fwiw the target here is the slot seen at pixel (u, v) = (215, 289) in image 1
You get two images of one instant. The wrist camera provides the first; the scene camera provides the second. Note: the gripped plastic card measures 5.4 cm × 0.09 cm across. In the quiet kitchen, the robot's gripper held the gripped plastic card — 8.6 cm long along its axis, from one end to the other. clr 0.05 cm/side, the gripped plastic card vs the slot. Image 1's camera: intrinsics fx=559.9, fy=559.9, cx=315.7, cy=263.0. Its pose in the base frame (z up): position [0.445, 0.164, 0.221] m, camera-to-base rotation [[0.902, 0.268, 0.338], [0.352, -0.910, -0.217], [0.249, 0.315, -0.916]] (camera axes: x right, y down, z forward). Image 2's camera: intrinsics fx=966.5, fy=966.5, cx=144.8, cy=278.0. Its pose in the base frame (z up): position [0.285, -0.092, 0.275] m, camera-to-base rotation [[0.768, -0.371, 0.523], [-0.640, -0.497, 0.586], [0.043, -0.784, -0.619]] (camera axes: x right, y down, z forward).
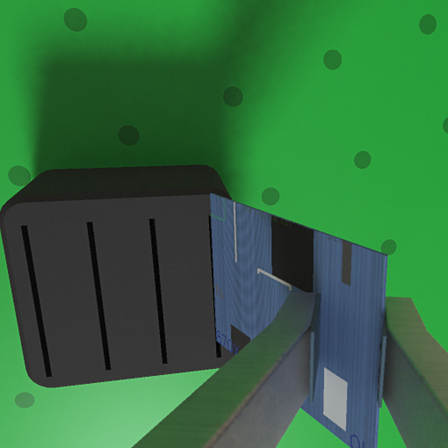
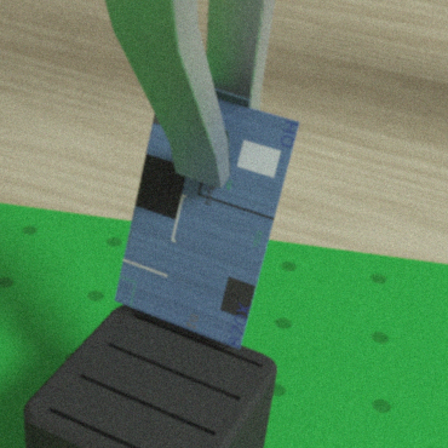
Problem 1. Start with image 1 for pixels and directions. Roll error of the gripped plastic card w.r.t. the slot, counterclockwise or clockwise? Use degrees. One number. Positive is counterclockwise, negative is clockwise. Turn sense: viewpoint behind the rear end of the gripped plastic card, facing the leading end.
-1
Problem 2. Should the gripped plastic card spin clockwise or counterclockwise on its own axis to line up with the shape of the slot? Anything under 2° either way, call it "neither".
neither
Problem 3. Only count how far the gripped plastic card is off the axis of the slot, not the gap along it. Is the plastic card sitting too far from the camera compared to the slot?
No
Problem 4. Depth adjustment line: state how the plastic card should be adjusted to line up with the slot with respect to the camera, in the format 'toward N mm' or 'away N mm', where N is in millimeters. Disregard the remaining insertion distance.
away 8.8 mm
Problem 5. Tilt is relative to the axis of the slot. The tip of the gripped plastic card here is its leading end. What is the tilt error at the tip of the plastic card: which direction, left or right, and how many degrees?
Left, 21°
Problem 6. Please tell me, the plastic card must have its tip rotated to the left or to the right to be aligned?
To the right.
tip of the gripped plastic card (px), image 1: x=214, y=269
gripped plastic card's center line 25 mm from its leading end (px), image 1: x=249, y=290
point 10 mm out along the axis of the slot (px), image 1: x=217, y=300
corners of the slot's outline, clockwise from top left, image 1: x=208, y=217, x=213, y=216, x=221, y=356, x=216, y=356
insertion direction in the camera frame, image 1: [-0.25, -0.31, 0.92]
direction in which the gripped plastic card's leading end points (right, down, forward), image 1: [-0.59, -0.25, 0.77]
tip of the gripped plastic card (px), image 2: x=175, y=324
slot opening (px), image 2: x=195, y=339
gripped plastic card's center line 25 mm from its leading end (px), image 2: x=190, y=263
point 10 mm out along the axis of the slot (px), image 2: x=197, y=319
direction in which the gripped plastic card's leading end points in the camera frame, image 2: [-0.21, 0.93, 0.32]
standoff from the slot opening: 3.8 mm
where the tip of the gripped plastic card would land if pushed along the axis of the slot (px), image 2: x=174, y=331
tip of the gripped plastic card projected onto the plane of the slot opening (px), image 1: x=213, y=266
